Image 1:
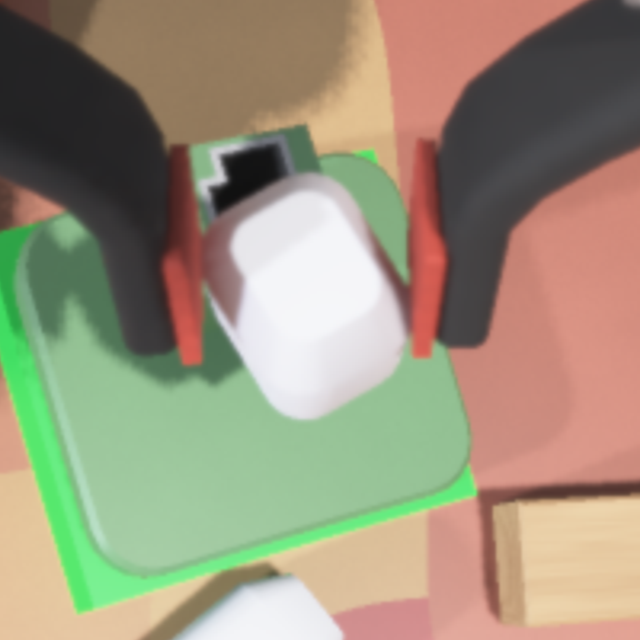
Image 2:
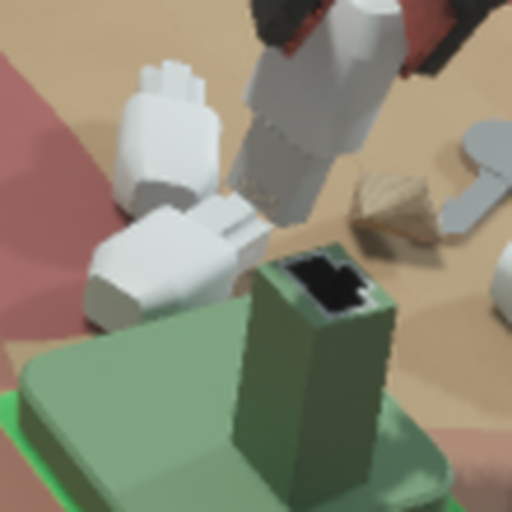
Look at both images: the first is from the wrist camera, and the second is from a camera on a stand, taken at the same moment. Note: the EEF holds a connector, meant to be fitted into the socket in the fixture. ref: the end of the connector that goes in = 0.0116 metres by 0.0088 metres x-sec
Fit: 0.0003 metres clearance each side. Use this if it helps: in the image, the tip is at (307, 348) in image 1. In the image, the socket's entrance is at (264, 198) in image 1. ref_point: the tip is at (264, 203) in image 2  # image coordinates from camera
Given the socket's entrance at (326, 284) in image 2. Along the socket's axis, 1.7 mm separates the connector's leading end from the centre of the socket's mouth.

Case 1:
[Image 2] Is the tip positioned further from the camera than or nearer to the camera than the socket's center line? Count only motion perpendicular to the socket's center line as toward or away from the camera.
further
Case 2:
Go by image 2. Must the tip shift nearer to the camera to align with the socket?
yes
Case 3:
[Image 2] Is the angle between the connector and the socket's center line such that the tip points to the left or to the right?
left
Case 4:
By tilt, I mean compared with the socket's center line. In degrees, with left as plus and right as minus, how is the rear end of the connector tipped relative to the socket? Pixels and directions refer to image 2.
-14°
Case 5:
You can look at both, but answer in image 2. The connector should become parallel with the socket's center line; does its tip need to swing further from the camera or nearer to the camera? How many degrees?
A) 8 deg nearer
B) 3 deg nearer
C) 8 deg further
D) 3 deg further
C
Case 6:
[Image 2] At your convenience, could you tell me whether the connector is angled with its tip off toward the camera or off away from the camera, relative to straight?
Toward
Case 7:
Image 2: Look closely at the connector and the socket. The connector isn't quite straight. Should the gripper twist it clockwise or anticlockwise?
clockwise
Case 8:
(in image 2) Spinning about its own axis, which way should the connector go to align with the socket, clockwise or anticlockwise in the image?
It should go clockwise.
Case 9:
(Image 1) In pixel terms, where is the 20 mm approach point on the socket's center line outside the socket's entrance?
(316, 137)
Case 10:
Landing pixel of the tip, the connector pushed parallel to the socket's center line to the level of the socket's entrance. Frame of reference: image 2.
(263, 212)
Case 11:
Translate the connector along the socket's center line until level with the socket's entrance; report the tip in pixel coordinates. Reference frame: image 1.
(302, 351)
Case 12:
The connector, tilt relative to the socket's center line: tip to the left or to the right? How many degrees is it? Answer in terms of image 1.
right, 16 deg
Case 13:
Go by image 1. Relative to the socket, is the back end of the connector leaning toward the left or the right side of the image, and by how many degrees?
Toward the left side, 16 degrees
